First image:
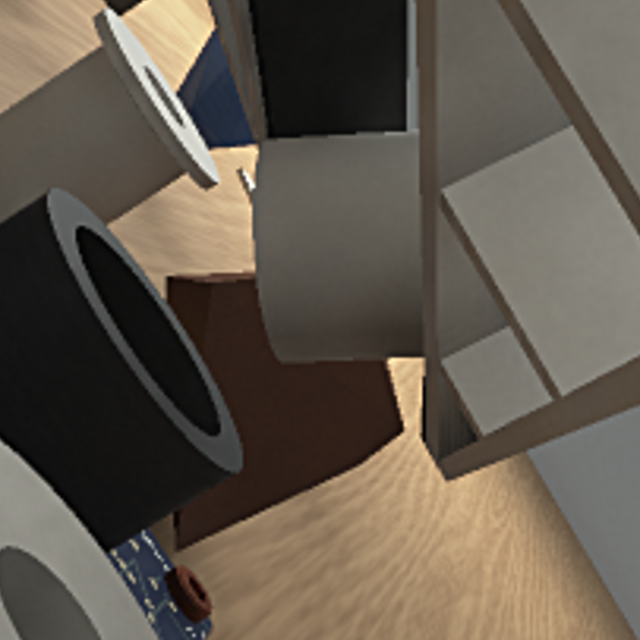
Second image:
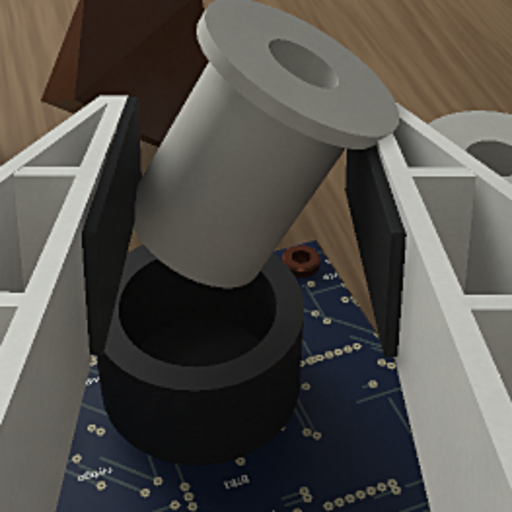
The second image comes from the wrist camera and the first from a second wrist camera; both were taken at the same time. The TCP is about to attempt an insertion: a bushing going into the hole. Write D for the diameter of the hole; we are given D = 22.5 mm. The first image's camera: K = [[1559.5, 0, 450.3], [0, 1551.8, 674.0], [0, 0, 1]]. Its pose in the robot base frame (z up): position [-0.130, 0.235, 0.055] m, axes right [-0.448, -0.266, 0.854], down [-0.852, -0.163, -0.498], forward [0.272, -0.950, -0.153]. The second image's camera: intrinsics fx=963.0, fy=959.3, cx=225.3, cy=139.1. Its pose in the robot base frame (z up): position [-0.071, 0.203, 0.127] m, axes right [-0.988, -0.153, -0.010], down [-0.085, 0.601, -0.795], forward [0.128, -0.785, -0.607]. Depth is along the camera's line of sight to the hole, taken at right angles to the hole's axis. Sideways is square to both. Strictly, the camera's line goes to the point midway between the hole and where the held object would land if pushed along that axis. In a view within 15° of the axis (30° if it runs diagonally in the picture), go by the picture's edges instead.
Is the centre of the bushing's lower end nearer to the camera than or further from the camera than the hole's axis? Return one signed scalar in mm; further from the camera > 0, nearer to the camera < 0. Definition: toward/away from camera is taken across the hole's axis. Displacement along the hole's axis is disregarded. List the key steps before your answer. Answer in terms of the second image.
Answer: The second image: leading end at (195, 232), hole at (197, 304)
The first image: leading end at (277, 253), hole at (150, 332)
Let g be the gap along the axis, d the offset away from the second image's camera, and s the offset to the right in the second image
s ≈ 0.1 mm
In the second image it looks 9.4 mm out along the axis: 0.68 g + 0.73 d = 9.4
In the first image it looks 13.6 mm out along the axis: 0.98 g + 0.19 d - 0.07 s = 13.6
Solving: g = 13.9 mm, d = -0.1 mm
So: -0.1
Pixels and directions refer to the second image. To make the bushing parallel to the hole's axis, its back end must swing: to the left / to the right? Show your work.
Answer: Leading end at (195, 232)
20 mm back along its center line: (269, 117)
If it were straight, that would be at (191, 110)
The difference has a component of 78.8 px to the right
At about 8.2 px/mm, that's 78.8 / 8.2 = 9.6 mm
Its back end leans asin(9.6 / 20) = 29° that way, so its leading end points to the left
So: Left
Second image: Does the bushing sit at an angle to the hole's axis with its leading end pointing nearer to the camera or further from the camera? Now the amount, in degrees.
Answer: Nearer, 4°
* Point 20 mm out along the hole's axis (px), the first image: (332, 216)
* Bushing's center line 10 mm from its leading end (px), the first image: (385, 247)
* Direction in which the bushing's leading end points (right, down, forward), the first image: [-0.99, 0.02, 0.10]
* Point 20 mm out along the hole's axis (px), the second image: (193, 197)
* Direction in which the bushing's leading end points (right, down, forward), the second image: [-0.47, 0.75, 0.46]
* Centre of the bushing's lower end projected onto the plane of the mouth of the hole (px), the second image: (198, 304)
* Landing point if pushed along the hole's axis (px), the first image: (151, 333)
